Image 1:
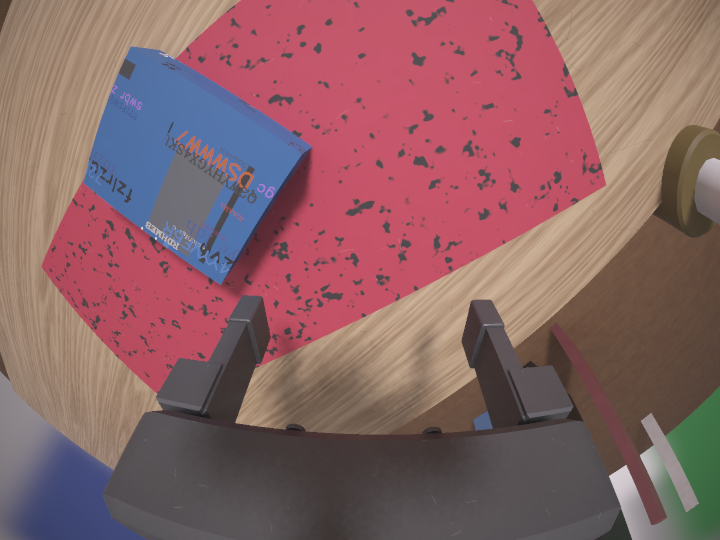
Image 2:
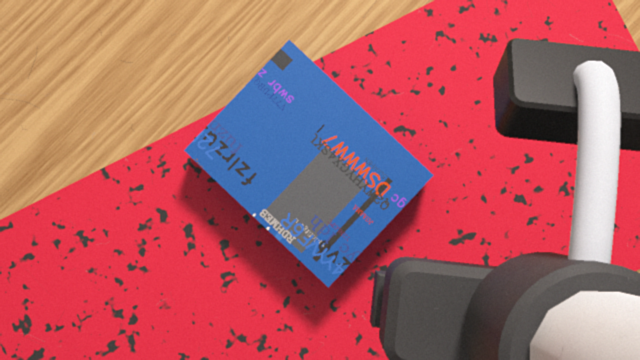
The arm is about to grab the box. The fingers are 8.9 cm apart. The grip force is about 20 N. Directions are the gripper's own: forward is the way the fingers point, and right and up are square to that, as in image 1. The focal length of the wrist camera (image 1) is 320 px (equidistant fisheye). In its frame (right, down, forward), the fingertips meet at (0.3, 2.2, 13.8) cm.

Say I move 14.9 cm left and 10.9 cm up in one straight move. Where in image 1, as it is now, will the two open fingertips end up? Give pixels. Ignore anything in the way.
(16, 132) and (112, 87)

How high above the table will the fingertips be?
6.5 cm

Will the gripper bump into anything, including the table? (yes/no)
no

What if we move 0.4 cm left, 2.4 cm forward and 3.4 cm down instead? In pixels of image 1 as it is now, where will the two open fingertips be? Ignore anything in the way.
(280, 338) and (437, 342)

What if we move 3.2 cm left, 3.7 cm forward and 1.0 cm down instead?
(234, 291) and (388, 295)

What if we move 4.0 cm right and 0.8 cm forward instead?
(357, 310) and (535, 309)

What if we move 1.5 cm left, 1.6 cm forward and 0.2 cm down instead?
(248, 300) and (427, 304)
